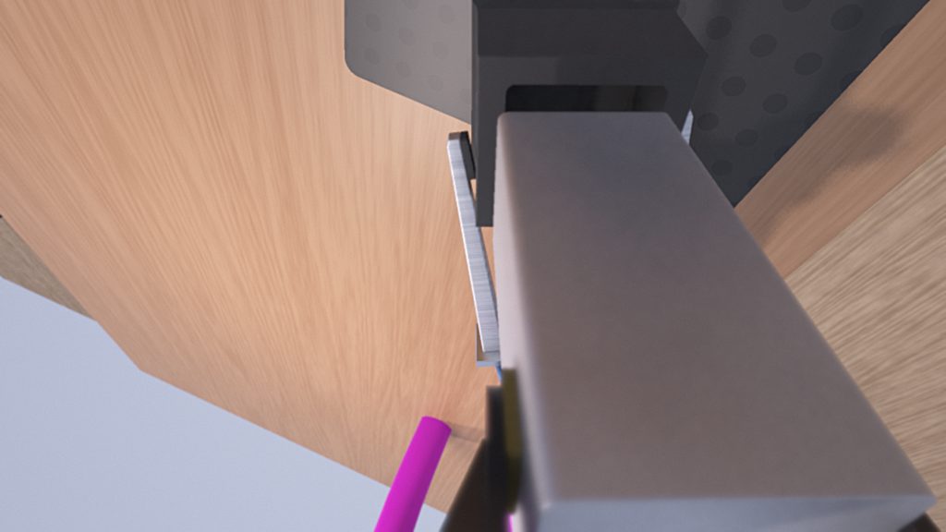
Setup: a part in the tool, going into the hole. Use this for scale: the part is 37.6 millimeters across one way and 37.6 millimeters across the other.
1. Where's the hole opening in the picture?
(575, 154)
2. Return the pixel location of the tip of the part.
(572, 186)
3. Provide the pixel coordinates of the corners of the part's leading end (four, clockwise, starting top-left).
(498, 112), (671, 112), (632, 245), (492, 246)
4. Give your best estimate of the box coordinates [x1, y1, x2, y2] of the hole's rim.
[499, 84, 670, 211]
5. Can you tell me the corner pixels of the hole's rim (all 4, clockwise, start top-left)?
(506, 84), (670, 85), (631, 211), (499, 210)
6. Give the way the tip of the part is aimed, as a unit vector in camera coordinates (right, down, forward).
[-0.01, -0.67, 0.75]
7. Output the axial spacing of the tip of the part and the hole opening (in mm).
13 mm
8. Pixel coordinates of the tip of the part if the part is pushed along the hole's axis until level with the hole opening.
(565, 154)
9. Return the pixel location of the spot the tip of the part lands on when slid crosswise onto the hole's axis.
(583, 186)
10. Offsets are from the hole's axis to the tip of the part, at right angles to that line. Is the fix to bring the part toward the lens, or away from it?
Away from the lens, 1 mm.
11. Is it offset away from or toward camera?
Toward
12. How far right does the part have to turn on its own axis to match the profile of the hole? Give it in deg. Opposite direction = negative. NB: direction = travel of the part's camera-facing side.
0
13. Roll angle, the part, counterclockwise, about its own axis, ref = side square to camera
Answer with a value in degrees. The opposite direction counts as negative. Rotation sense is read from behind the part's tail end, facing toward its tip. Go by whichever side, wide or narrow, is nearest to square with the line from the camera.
-22
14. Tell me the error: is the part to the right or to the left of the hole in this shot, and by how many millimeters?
To the left, 2 millimeters
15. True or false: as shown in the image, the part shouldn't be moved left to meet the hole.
True
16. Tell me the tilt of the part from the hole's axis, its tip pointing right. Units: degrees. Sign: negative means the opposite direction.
-2
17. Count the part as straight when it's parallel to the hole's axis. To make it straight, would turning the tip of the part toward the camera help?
Yes
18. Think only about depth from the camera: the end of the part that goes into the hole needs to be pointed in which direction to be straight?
Toward the camera
